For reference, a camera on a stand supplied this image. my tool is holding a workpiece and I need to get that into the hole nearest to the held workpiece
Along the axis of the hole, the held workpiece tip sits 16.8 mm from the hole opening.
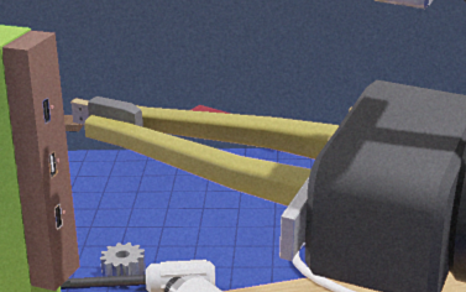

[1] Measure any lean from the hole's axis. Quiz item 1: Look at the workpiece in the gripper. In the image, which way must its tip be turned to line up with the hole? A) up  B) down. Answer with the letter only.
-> B
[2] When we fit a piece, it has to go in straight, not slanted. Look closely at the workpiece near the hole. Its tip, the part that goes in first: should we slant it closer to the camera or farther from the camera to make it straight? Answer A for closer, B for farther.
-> A
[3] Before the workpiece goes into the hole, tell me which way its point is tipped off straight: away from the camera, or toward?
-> Away
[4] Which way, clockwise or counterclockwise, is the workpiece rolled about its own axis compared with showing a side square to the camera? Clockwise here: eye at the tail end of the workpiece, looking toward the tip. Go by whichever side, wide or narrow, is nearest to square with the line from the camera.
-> counterclockwise
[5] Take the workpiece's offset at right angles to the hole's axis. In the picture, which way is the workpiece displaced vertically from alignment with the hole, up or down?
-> Up
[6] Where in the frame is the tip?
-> (74, 110)
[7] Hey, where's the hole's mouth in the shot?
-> (46, 110)
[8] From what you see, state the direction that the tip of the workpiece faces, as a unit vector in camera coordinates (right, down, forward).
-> [-0.85, -0.11, 0.52]
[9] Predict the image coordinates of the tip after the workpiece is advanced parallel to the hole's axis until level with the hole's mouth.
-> (47, 106)
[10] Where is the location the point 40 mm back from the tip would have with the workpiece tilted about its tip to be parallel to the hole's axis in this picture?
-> (142, 119)
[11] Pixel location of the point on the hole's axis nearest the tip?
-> (73, 114)
